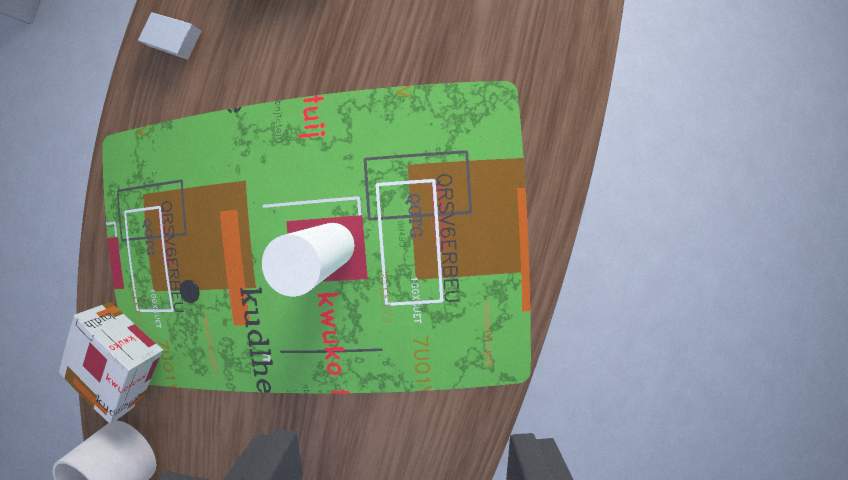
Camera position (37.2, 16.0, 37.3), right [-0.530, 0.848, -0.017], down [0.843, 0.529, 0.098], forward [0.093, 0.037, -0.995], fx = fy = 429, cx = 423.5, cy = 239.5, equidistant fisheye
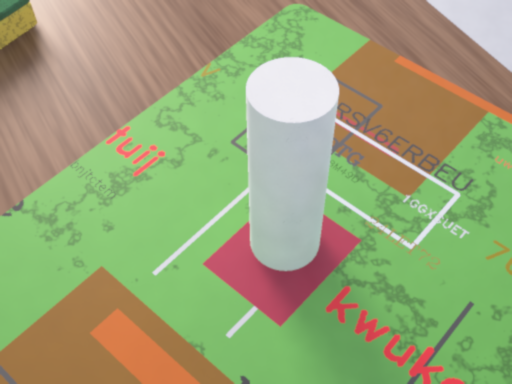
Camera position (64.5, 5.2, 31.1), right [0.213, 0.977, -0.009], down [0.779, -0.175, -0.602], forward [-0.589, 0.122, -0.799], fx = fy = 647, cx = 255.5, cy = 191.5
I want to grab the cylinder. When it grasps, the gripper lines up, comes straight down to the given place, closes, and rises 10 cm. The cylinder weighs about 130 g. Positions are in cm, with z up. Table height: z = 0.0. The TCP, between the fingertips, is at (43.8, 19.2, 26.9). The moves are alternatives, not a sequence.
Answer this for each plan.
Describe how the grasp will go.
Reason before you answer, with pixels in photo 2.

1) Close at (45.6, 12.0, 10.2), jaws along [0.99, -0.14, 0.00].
Open fingertips: (310, 68) and (328, 167)
Their height above the table: 10.2 cm
Way in: clear.
The fingers overlap it by 1.7 cm from their tips.
Width at the pads: 3.7 cm
Once gripped, the pads press on it about 15° from head-on.
Weight: about 130 g
Center of mass: (288, 175), 1.3 cm horizontally from the middle of where it's gripped
The pads can hold that.
Answer: It's held firmly, and lifts cleanly.

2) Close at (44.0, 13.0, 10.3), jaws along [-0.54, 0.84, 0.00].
Open fingertips: (285, 119) and (372, 54)
Their height above the table: 10.3 cm
Way in: a finger hits the cylinder at (289, 111).
Answer: A finger hits the cylinder on the way in.

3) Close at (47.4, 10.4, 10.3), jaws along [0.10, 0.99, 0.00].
Open fingertips: (224, 155) and (365, 142)
Their height above the table: 10.3 cm
Way in: clear.
The fingers overlap it by 1.5 cm from their tips.
They meet a corner or a slope.
That's too steep for friction to hold.
Answer: It slips out as the fingers close.

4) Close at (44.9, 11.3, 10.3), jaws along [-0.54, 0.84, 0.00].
Open fingertips: (253, 141) and (345, 72)
Their height above the table: 10.3 cm
Way in: clear.
The fingers overlap it by 1.5 cm from their tips.
Width at the pads: 4.0 cm
Once gripped, the pads press on it head-on.
Weight: about 130 g
Center of mass: (288, 175), 0.1 cm horizontally from the middle of where it's gripped
The pads can hold that.
Answer: It's held firmly, and lifts cleanly.

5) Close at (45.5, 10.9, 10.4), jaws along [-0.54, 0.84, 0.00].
Open fingertips: (245, 151) and (338, 81)
Their height above the table: 10.4 cm
Way in: clear.
The fingers overlap it by 1.5 cm from their tips.
Width at the pads: 3.8 cm
Once gripped, the pads press on it head-on.
Weight: about 130 g
Center of mass: (288, 175), 0.2 cm horizontally from the middle of where it's gripped
The pads can hold that.
Answer: It's held firmly, and lifts cleanly.
